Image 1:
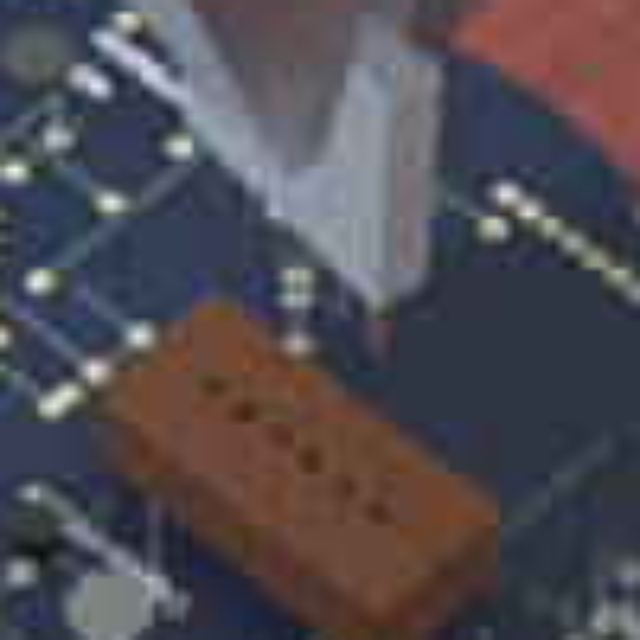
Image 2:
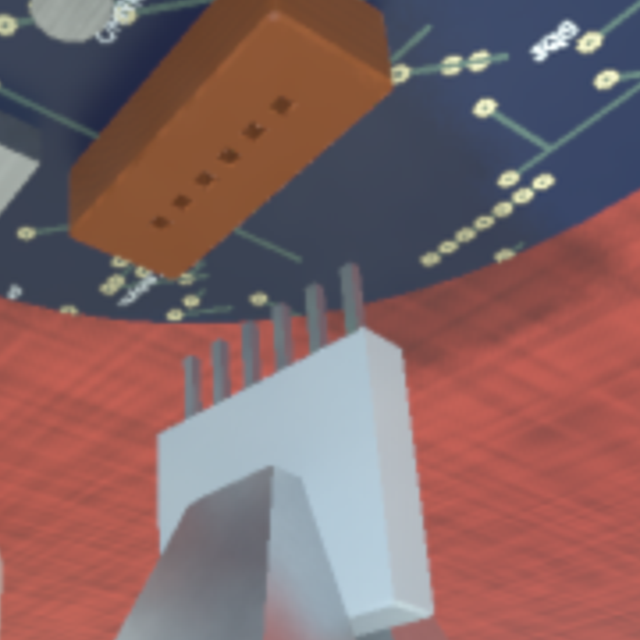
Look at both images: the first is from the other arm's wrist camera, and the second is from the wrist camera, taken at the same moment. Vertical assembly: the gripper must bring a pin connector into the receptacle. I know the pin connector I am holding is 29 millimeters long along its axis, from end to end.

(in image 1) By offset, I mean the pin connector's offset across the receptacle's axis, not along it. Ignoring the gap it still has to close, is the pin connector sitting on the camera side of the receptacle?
No
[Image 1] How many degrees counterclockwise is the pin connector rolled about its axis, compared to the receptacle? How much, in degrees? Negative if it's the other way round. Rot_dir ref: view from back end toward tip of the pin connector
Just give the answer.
-7
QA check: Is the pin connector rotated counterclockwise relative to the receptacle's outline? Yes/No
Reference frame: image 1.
No
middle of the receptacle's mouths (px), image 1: x=297, y=448
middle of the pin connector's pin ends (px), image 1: x=301, y=270
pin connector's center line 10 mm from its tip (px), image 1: x=304, y=177
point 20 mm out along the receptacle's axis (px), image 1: x=296, y=273
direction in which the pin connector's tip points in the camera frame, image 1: [0.00, 0.44, 0.90]
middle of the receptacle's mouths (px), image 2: x=216, y=170
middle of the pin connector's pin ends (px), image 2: x=265, y=316
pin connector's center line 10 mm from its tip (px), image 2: x=271, y=421
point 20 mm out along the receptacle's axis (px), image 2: x=226, y=355
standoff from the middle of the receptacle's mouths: 16.4 mm
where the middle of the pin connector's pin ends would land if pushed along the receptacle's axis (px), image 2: x=254, y=167
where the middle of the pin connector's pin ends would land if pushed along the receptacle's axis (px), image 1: x=301, y=412
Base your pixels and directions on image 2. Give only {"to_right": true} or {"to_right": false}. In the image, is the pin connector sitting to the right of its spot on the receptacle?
{"to_right": true}
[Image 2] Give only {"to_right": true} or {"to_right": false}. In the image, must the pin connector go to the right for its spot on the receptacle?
{"to_right": false}
